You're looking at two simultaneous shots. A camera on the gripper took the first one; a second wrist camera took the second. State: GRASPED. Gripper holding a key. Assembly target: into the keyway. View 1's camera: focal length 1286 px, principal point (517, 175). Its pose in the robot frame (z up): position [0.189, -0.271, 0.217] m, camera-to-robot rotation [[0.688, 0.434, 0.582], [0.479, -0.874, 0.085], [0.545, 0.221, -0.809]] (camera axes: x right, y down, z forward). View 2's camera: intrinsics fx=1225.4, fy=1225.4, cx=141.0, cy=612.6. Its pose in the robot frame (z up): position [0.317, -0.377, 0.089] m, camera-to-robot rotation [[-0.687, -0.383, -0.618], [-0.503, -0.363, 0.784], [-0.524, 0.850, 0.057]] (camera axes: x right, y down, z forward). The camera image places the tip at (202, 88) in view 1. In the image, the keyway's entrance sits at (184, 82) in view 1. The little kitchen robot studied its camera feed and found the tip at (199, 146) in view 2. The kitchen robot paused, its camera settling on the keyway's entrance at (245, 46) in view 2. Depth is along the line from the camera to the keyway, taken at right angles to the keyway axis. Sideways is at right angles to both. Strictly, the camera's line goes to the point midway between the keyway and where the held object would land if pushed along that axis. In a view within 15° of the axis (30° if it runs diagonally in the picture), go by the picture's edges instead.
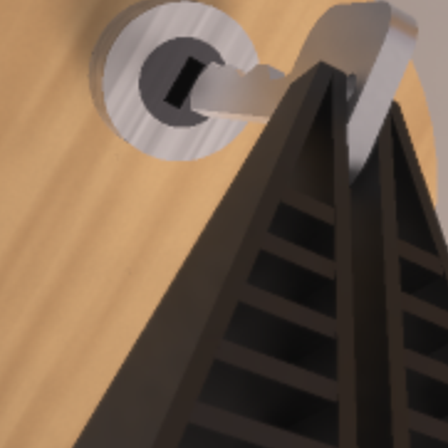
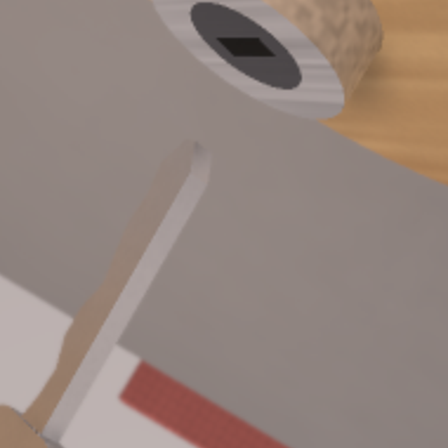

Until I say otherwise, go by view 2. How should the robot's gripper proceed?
Tilt the key's rear end 8° toward the viewer, pivoting on its tip. Twist it 3° clockwise, as seen from its rear end. Move the key 1.1 mm to the left and 0.9 mm toward the viewer. Then push it straight in.
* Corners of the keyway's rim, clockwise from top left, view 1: (189, 55), (205, 64), (179, 109), (163, 100)
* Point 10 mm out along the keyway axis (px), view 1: (209, 94)
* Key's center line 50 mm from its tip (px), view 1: (361, 98)
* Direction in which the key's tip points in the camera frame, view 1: [-0.53, -0.08, 0.85]
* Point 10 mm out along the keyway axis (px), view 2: (192, 134)
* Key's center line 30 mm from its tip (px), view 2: (51, 406)
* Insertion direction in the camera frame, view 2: [0.52, -0.85, -0.06]
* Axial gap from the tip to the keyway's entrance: 10.3 mm
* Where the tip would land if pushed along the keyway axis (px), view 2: (253, 56)
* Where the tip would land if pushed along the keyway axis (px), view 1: (176, 76)

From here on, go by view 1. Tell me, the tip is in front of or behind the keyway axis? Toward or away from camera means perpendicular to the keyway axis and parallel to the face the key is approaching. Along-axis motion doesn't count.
In front

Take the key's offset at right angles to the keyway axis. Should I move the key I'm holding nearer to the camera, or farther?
I should move it farther.
